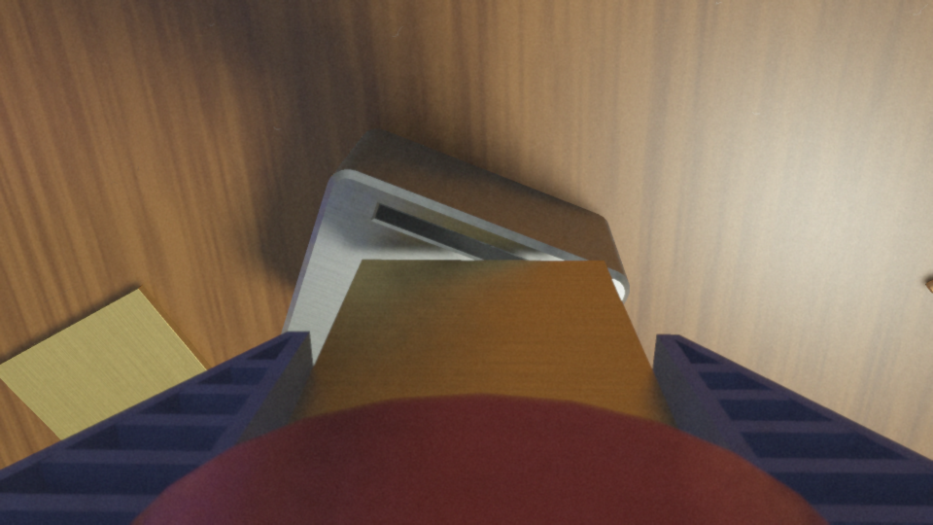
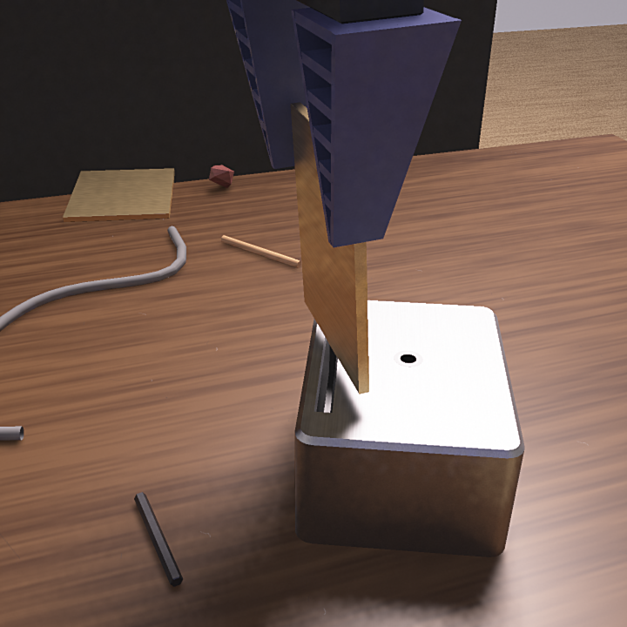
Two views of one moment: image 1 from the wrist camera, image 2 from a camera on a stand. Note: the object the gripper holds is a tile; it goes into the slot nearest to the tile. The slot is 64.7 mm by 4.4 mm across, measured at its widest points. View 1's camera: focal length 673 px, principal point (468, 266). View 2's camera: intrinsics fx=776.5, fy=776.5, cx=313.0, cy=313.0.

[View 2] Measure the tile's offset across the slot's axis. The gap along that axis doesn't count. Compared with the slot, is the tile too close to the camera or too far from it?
Too close
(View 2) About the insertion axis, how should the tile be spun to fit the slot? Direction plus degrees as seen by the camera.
CW 21°
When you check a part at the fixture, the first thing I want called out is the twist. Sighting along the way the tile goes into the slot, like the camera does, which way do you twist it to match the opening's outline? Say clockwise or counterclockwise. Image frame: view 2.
clockwise
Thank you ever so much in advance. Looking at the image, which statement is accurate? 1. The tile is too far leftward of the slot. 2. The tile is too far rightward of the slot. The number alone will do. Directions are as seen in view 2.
2
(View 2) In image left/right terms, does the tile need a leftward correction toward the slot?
Yes
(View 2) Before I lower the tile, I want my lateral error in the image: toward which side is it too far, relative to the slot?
The right.
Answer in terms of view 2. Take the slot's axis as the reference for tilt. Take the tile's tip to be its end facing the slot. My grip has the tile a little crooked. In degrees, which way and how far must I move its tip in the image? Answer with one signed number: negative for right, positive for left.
4°
